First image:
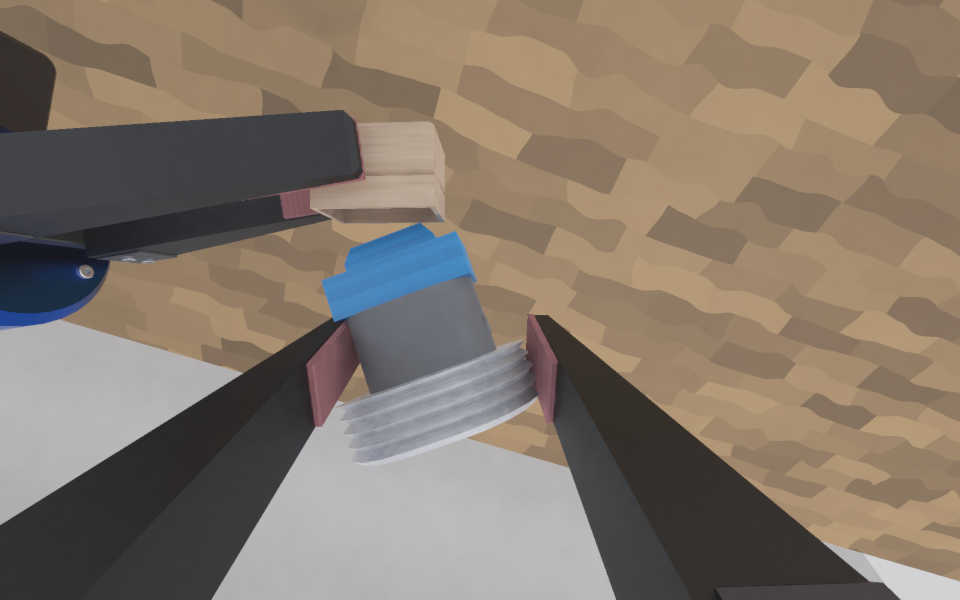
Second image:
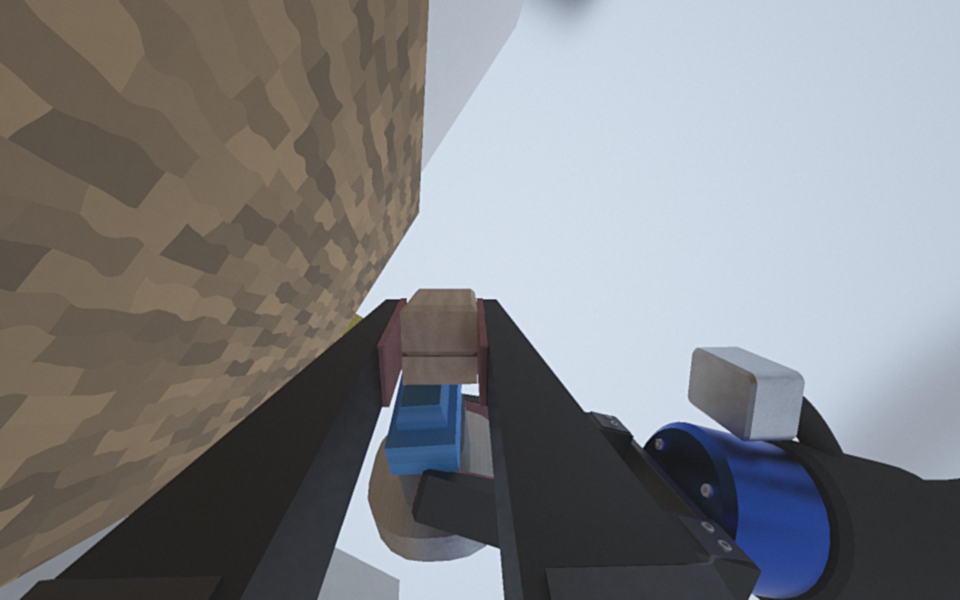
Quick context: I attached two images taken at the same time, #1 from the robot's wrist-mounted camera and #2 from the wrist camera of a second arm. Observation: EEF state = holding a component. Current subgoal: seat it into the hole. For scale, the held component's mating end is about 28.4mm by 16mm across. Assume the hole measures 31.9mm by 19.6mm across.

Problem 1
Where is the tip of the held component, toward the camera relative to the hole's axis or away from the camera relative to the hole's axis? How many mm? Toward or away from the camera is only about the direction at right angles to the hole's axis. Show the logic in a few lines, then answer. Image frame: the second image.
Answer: The second image: leading end at [423, 381], hole at [443, 364]
The first image: leading end at [391, 240], hole at [383, 216]
Let g be the gap along the axis, d the offset away from the second image's camera, and s the offset to the right in the second image
s ≈ -6.9 mm
In the second image it looks 5.6 mm out along the axis: 0.94 g - 0.34 d - 0.01 s = 5.6
In the first image it looks 2.4 mm across the axis (right is positive): 0.98 d - 0.19 s = 2.4
Solving: g = 6.3 mm, d = 1.1 mm
=> 1.1 mm away

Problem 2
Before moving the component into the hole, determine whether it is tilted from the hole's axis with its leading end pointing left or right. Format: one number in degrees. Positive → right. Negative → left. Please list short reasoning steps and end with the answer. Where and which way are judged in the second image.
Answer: Leading end at [423, 381]
30 mm back along its center line: [434, 440]
If it were straight, that would be at [425, 460]
The difference has a component of 9.2 px right
At about 2.71 px/mm, that's 9.2 / 2.71 = 3.4 mm
Its rear end leans asin(3.4 / 30) = 7° that way, so its leading end points left
=> -7

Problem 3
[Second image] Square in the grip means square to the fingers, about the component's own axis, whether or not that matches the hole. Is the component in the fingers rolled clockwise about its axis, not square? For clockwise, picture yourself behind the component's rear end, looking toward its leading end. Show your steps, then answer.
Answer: Across its leading end, its midline runs from [404, 382] to [442, 380]
Square in the fingers, that would run from [404, 384] to [442, 378]
So it's rolled about 7° counterclockwise
=> No

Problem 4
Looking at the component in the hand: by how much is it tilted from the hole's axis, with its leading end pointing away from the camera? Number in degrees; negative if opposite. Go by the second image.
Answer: -19
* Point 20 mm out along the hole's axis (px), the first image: [383, 282]
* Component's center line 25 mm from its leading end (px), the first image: [416, 313]
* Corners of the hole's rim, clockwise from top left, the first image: [317, 209], [430, 207], [440, 221], [344, 223]
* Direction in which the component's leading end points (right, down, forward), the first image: [-0.33, -0.94, 0.10]
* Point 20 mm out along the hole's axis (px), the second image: [444, 418]
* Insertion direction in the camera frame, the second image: [0.01, -0.98, -0.18]
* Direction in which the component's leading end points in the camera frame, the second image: [-0.07, -0.86, -0.50]
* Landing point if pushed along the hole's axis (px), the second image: [423, 364]
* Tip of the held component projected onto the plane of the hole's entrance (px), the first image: [391, 220]

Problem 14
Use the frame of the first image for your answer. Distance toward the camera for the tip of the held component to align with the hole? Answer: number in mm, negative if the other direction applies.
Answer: 6.6
